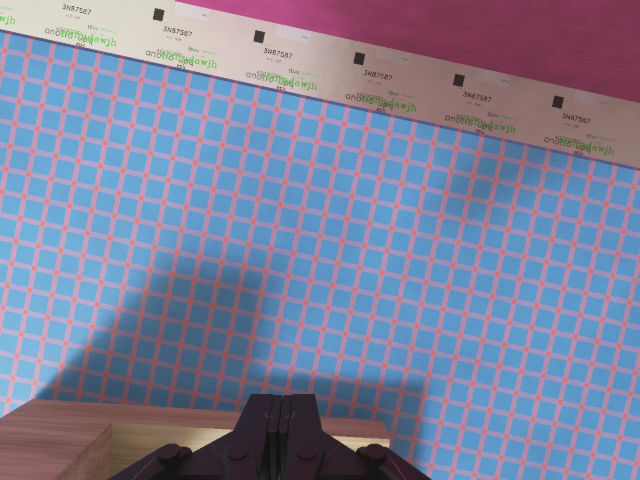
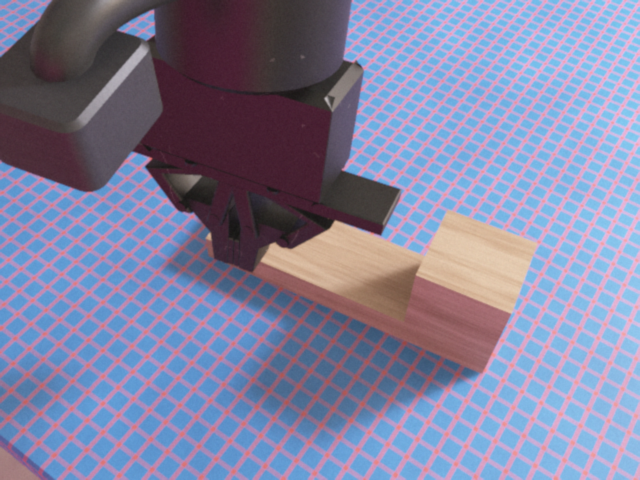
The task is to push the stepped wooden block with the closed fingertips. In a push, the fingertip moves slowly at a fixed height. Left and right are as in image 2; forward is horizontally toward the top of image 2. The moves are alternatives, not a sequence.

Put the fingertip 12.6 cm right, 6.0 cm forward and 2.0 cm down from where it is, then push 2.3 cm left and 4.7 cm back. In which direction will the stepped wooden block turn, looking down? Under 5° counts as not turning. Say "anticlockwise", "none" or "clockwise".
clockwise

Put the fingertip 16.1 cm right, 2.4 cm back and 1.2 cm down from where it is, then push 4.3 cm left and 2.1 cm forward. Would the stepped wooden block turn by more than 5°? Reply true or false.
false

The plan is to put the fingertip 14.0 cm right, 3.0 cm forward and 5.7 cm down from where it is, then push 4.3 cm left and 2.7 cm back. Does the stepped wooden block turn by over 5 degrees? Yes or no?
Yes

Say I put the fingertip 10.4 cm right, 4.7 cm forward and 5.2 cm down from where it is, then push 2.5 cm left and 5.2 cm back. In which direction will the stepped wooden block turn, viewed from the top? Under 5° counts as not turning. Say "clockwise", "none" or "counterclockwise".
clockwise

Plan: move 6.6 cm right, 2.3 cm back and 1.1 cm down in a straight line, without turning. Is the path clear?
Yes.

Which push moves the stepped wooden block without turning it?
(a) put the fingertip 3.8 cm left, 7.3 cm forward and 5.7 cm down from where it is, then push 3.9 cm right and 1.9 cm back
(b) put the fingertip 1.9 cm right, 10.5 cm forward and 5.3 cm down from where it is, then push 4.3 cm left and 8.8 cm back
(a)

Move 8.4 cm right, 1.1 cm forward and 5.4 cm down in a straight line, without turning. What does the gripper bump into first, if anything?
The stepped wooden block
